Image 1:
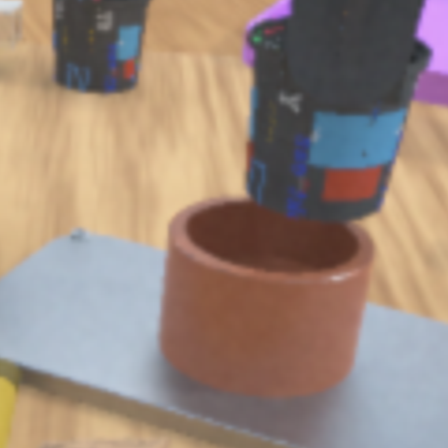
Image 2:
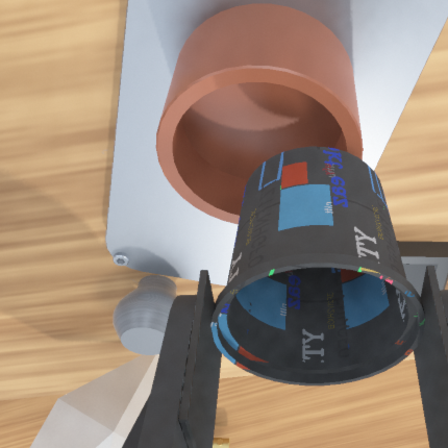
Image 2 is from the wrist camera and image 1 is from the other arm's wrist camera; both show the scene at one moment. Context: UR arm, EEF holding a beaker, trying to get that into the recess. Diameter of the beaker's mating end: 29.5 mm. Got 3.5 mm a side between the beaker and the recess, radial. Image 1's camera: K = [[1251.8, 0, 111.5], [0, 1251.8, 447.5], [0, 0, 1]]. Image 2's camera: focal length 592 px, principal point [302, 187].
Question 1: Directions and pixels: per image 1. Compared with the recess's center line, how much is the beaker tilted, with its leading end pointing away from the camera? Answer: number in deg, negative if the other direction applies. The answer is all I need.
-0.2
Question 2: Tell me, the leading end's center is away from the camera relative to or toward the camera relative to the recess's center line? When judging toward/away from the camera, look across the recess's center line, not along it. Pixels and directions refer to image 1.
away
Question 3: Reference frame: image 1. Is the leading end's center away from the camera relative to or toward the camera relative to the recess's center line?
away
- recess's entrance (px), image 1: [271, 235]
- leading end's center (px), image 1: [313, 193]
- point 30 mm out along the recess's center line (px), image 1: [292, 92]
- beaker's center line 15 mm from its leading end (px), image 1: [325, 124]
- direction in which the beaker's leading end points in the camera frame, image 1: [-0.07, 0.83, 0.55]
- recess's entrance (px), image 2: [260, 156]
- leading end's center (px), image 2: [313, 200]
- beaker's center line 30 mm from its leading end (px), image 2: [317, 320]
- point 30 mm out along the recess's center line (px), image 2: [252, 267]
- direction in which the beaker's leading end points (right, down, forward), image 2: [-0.01, -0.68, 0.73]
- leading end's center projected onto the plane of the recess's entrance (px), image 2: [312, 182]
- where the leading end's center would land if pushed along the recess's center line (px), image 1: [309, 218]
